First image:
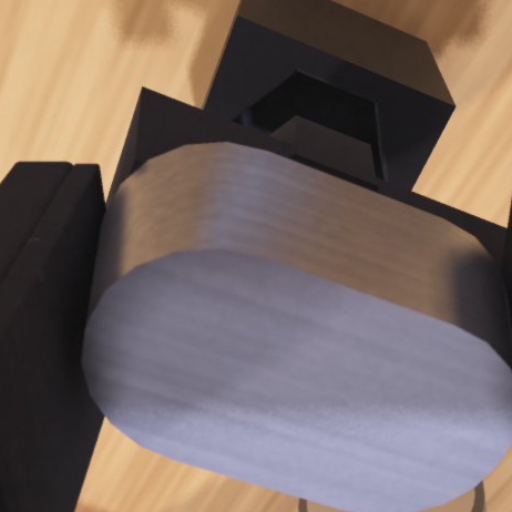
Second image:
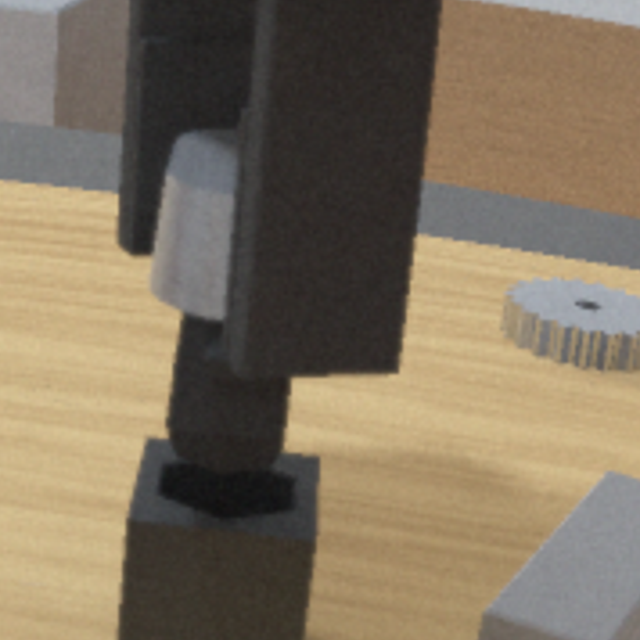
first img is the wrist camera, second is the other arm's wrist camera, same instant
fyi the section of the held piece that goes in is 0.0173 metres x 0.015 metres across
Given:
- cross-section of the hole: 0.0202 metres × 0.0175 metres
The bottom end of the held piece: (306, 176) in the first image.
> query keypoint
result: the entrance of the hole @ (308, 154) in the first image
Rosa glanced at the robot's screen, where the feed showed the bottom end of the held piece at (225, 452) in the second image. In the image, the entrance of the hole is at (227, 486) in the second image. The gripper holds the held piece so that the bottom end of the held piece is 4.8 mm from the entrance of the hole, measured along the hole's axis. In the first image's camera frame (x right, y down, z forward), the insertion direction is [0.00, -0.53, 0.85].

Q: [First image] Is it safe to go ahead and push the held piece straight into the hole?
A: Yes. It's lined up and straight, so slide it straight in.
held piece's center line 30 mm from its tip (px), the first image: (306, 325)
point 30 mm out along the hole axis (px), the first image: (309, 288)
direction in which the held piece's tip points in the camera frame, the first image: [0.00, -0.53, 0.85]
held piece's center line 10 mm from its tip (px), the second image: (232, 381)
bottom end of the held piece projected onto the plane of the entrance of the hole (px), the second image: (222, 485)
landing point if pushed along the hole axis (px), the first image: (307, 160)
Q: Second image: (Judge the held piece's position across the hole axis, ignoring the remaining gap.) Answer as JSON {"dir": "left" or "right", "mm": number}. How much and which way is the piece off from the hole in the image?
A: {"dir": "left", "mm": 0.7}
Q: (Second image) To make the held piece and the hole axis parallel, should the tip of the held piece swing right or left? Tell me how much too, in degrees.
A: 0 deg
